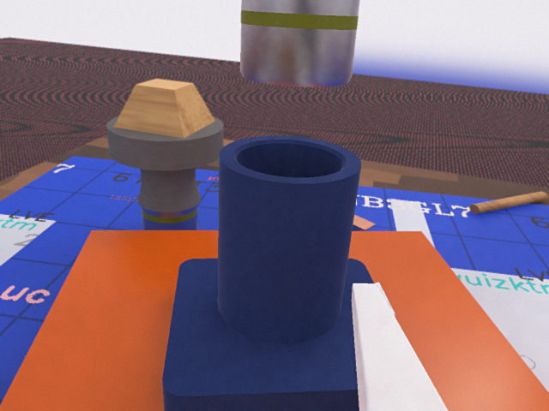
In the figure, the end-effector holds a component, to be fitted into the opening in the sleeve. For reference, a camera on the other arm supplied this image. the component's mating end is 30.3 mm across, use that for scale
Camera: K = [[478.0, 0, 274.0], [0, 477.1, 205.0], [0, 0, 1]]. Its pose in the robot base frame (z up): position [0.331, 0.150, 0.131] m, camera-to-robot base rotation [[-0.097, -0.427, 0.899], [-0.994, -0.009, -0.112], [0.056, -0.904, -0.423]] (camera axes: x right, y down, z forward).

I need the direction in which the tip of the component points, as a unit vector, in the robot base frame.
[-0.04, -0.01, -1.00]
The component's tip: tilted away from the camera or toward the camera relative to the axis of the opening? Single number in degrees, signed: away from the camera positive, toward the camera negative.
-2
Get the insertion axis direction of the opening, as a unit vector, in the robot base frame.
[0.00, 0.00, -1.00]
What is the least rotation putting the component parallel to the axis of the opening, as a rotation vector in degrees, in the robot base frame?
[0, -2, 0]
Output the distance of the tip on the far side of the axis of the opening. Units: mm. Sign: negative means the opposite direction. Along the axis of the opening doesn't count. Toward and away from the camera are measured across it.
0.3
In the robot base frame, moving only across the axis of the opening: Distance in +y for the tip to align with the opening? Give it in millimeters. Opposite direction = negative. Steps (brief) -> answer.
Move right ≈ 0.1 mm, along [-0.15, -0.99, 0.00]
Move away from the camera ≈ -0.3 mm, along [0.99, -0.15, 0.00]
y: 0.1 × -0.99 + -0.3 × -0.15 = -0.1 mm
Answer: -0.1
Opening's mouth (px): x=290, y=156
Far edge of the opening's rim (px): x=291, y=140
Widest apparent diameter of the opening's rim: 106 px
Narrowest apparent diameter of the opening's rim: 35 px
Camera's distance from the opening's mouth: 14.1 cm
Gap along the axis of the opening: 22.4 mm
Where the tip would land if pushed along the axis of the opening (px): x=289, y=156
